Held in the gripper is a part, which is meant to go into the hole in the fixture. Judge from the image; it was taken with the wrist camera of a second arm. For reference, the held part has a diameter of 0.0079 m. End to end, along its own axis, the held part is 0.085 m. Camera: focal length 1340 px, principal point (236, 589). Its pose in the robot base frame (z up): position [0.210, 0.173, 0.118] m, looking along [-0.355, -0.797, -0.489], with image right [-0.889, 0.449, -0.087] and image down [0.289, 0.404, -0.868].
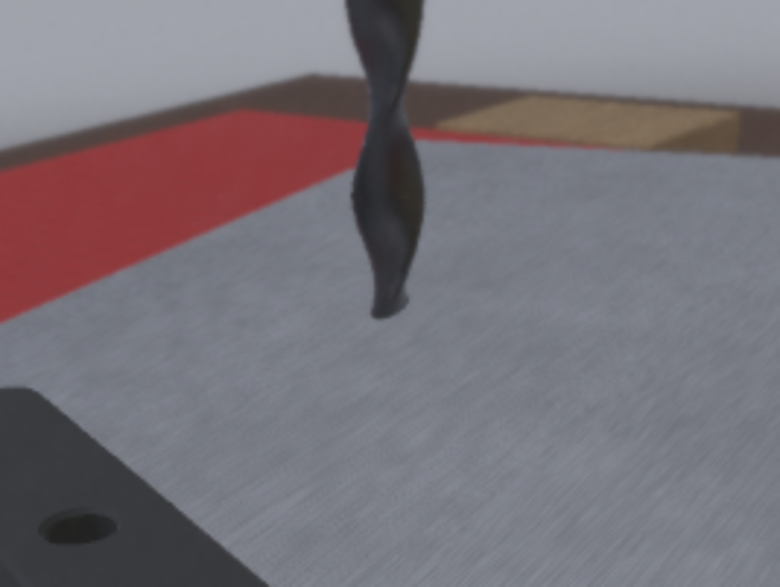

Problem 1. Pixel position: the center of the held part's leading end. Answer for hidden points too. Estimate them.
(389, 306)

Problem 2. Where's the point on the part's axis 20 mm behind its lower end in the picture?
(386, 123)

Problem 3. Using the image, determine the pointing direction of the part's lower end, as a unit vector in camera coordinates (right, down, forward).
[0.08, 0.84, 0.54]

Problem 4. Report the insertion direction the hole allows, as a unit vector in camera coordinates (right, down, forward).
[0.09, 0.87, 0.49]

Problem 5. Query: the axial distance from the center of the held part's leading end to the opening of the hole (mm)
21.5

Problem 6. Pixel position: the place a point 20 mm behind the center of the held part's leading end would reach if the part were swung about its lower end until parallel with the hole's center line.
(383, 120)

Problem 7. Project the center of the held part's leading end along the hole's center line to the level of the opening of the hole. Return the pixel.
(395, 481)

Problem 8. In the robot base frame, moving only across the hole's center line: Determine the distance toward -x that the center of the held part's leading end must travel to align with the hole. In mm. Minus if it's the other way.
-35.8

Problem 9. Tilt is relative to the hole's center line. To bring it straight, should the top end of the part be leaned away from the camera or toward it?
Lean it 3 degrees away from the camera.

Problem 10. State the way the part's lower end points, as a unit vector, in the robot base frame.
[-0.02, -0.05, -1.00]

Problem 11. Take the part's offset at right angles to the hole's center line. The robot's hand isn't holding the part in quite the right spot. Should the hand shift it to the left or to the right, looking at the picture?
It should shift it to the left.

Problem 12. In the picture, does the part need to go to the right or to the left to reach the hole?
It needs to go to the left.

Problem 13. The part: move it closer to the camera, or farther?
Closer

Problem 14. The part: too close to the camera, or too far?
Too far

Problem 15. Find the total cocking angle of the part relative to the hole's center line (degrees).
3
